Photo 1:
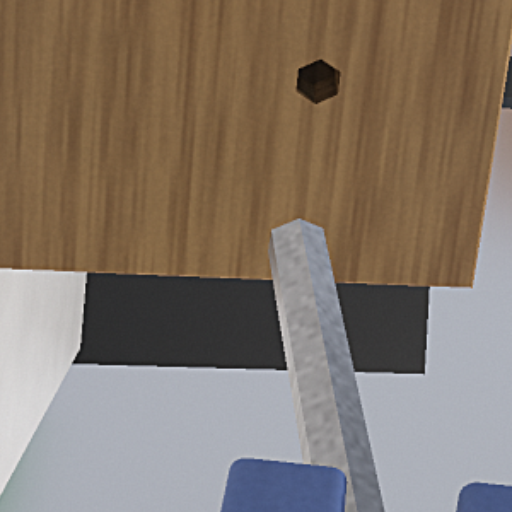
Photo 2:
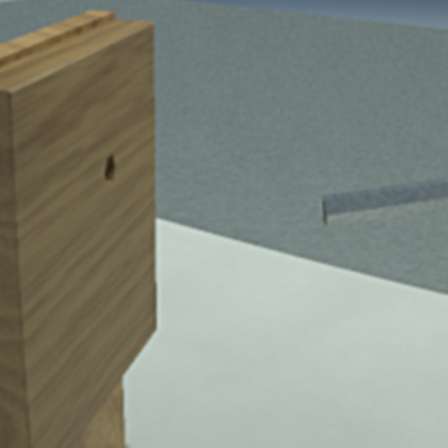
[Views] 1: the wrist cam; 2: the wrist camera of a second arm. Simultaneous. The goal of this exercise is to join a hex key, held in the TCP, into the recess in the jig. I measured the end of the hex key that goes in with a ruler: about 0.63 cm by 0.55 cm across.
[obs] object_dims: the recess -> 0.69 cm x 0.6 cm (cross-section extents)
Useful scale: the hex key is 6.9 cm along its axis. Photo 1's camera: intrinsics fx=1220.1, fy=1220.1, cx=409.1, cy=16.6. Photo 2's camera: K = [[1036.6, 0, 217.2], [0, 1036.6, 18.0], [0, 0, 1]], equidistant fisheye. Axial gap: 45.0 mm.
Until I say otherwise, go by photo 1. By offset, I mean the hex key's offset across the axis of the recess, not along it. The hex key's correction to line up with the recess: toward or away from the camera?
Away
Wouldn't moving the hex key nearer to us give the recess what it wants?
No
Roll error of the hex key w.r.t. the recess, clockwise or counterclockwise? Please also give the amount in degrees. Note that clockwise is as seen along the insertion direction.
0 degrees
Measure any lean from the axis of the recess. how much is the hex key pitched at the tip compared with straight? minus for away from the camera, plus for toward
+18°
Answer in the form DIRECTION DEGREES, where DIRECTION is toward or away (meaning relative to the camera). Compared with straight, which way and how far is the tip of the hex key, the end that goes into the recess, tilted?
toward 18
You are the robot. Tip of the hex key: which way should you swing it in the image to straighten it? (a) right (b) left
a
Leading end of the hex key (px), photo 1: x=294, y=237
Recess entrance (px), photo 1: x=318, y=81
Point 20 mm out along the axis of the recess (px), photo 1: x=328, y=140
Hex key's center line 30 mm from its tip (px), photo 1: x=343, y=491
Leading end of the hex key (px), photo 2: x=322, y=211
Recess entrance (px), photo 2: x=110, y=169
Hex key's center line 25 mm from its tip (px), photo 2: x=442, y=193
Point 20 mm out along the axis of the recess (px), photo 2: x=202, y=177
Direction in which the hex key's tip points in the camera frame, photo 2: [-0.99, 0.13, -0.03]
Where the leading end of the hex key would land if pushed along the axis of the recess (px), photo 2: x=110, y=193
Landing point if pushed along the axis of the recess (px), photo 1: x=280, y=79
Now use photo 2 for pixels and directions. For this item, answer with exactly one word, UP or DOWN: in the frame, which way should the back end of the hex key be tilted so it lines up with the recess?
DOWN
